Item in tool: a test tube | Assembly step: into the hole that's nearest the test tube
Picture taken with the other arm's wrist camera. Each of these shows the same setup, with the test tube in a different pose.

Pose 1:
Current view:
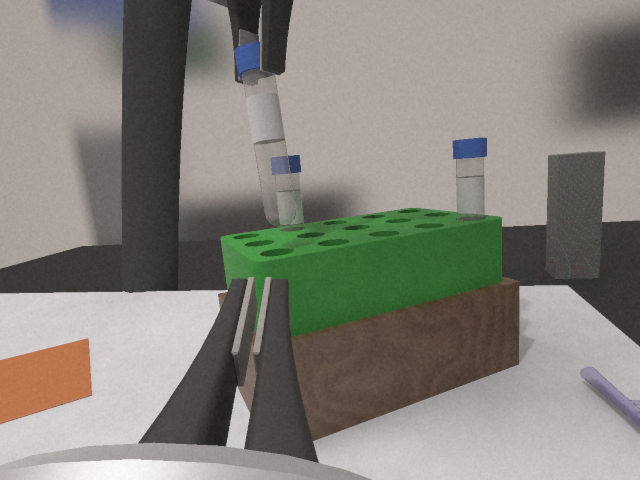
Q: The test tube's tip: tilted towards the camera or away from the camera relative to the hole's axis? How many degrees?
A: towards, 4 degrees
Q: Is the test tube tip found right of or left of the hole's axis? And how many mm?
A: right, 5 mm

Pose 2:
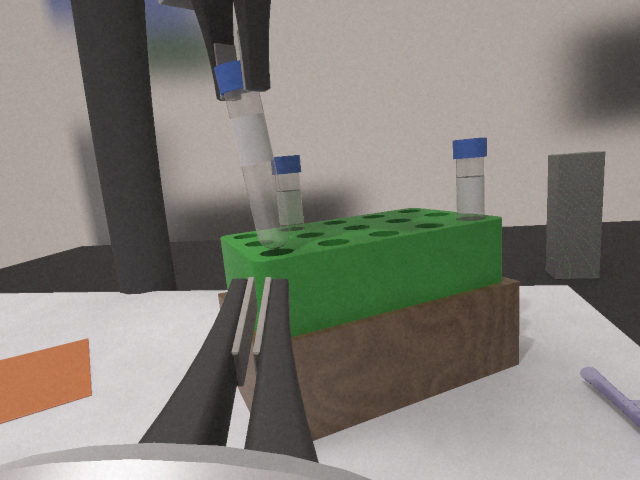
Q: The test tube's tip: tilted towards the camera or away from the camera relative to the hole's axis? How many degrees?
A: away, 3 degrees
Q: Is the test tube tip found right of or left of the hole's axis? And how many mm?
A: 0 mm

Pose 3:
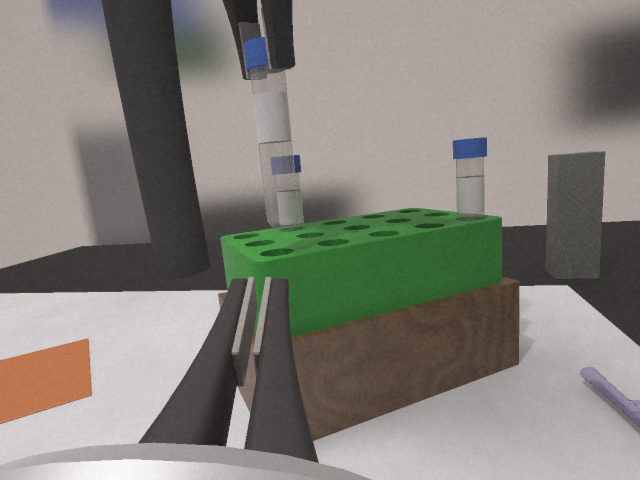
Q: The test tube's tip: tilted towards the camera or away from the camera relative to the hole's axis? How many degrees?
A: 0 degrees
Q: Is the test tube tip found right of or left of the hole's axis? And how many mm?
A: right, 5 mm
